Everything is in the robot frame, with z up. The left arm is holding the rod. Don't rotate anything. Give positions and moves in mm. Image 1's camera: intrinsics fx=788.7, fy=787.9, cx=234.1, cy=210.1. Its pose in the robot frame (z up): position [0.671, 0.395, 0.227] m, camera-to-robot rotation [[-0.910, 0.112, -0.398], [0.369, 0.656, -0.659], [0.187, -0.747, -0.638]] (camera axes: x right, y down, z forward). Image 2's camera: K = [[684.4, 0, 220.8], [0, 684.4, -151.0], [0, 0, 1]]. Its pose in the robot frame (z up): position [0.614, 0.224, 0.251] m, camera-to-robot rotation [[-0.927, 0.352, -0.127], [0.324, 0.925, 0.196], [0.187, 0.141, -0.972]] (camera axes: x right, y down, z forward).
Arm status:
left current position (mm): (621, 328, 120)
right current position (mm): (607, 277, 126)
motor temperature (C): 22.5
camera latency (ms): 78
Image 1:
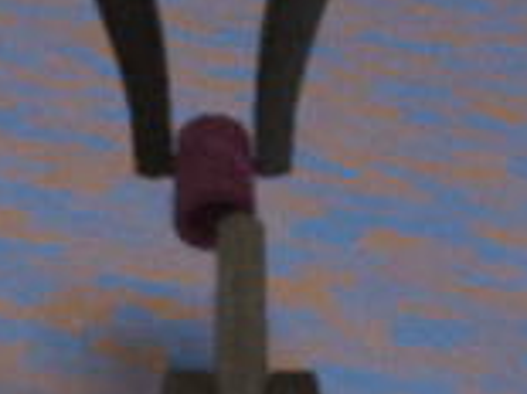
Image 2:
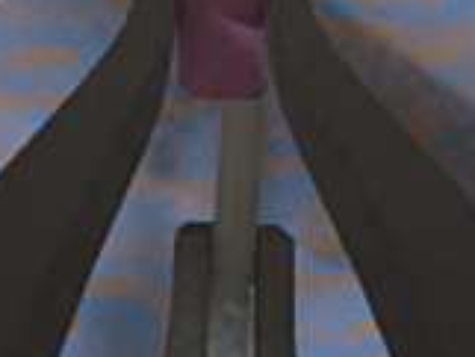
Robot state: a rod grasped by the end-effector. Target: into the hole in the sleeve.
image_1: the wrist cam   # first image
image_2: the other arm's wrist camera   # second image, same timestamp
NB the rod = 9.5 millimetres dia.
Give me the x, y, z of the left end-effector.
(621, 328, 120)
